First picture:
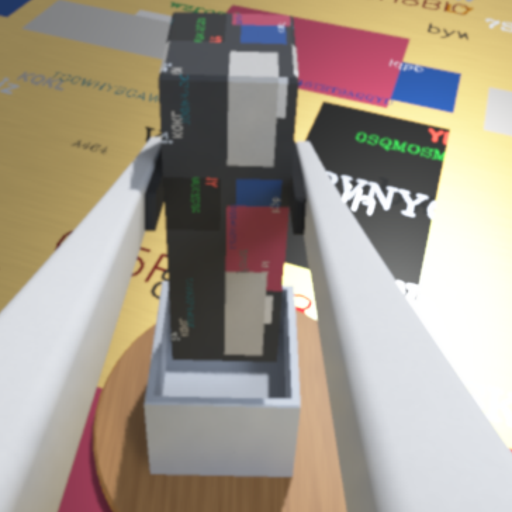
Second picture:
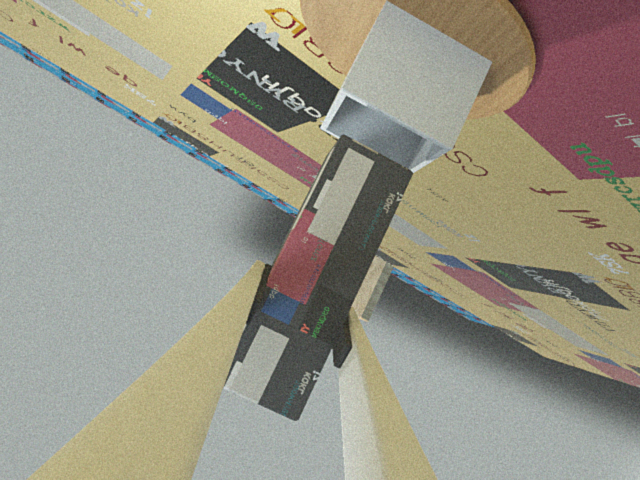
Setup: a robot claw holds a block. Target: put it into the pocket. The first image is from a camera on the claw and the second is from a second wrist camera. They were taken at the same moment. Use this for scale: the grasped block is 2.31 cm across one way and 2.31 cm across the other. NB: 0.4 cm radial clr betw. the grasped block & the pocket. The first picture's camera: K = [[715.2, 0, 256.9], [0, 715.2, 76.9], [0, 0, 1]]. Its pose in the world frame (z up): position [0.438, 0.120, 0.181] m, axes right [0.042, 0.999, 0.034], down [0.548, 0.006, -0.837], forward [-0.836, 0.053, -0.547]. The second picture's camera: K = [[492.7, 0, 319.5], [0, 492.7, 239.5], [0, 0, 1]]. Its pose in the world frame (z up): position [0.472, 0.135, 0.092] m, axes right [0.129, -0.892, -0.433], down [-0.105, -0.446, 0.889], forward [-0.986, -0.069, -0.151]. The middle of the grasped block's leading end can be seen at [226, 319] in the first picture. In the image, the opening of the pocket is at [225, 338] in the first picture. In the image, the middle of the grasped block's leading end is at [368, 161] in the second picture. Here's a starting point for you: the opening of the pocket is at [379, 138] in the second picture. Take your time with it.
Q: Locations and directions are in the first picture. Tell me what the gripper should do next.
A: It's lined up and straight, so guide it straight in.

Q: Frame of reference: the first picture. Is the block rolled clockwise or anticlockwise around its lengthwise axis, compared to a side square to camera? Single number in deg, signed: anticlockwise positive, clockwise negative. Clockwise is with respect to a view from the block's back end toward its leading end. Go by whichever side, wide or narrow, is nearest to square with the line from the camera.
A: -1
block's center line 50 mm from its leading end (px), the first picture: [229, 153]
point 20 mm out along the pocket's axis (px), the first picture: [226, 282]
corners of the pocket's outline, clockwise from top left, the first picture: [168, 286], [287, 289], [291, 399], [153, 395]
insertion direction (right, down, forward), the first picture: [-0.03, 0.84, 0.55]
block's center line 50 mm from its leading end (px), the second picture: [295, 312]
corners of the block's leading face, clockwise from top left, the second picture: [344, 134], [411, 170], [388, 185], [329, 154]
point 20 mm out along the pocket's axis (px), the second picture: [351, 195]
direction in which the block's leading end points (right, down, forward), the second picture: [0.43, -0.89, 0.15]
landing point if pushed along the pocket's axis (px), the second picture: [380, 136]
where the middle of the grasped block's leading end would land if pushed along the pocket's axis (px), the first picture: [226, 343]

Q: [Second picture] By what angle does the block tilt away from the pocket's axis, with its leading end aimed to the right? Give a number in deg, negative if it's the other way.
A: 0

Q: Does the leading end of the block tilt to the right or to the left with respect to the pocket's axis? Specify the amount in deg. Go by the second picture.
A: 0°

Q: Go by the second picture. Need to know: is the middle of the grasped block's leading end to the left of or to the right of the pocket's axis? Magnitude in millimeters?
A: 0.0 mm
